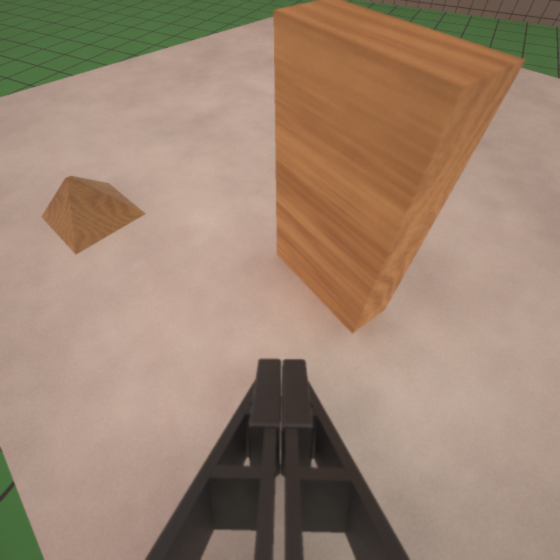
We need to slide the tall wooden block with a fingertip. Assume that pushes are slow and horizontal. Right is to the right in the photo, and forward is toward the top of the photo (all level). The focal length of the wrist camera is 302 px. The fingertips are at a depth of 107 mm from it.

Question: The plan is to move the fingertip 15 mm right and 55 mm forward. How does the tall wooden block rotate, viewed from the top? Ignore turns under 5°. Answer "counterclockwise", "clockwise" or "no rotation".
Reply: clockwise
